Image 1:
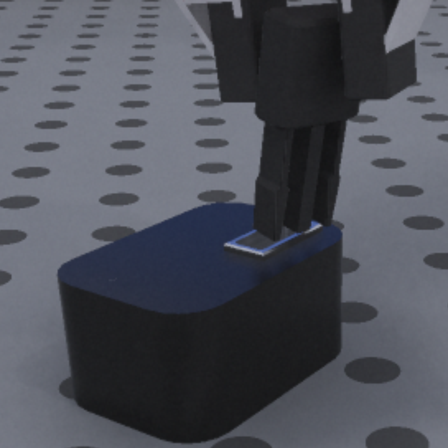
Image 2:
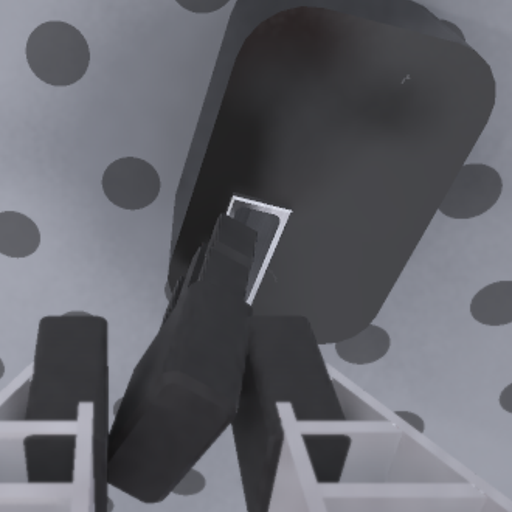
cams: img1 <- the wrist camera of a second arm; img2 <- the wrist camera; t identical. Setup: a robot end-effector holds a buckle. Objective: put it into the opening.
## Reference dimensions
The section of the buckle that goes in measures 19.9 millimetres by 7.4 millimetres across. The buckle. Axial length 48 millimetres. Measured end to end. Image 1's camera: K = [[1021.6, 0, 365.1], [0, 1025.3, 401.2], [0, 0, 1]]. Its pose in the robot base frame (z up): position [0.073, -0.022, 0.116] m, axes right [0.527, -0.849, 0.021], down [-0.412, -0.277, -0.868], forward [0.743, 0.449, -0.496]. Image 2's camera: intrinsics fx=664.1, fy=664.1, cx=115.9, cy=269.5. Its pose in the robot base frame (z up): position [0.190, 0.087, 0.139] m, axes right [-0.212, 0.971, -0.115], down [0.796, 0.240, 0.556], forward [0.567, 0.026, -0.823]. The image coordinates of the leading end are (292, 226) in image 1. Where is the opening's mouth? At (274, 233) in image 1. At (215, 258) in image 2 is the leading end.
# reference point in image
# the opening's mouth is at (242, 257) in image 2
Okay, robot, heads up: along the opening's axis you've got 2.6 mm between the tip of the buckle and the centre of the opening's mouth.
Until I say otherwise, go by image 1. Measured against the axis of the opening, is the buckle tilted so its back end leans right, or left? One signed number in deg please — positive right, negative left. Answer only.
+8

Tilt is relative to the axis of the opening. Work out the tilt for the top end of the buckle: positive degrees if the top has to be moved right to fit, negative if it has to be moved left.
-8°

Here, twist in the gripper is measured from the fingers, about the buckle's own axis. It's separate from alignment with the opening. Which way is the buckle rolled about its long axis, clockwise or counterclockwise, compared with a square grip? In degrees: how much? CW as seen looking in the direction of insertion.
clockwise, 24°

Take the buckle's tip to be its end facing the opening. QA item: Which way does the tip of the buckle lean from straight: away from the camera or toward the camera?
The tip leans 5° away from the camera.

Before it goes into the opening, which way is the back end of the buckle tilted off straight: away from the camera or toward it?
The back end is tilted 5° toward the camera.

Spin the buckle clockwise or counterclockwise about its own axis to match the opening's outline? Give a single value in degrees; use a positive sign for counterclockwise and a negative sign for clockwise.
+12

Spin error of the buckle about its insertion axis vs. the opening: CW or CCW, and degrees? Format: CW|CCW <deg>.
CW 12

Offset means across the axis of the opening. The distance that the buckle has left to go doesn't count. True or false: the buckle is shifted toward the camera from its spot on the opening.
True

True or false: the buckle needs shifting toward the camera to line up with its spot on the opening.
False

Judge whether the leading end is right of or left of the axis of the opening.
right
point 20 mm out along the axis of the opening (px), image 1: (272, 147)
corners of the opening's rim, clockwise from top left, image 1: (232, 242), (286, 217), (314, 224), (262, 250)
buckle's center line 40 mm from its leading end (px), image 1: (315, 49)
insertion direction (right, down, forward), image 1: [-0.02, 0.87, 0.50]
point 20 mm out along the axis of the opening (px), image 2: (247, 323)
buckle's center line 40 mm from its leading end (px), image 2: (172, 406)
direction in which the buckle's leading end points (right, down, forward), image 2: [0.27, -0.52, 0.81]
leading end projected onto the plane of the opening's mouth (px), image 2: (215, 251)
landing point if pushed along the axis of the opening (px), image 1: (292, 237)

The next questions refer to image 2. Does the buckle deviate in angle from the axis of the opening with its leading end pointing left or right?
right

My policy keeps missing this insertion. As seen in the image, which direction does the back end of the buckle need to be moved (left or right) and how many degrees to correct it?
Right, 9 degrees
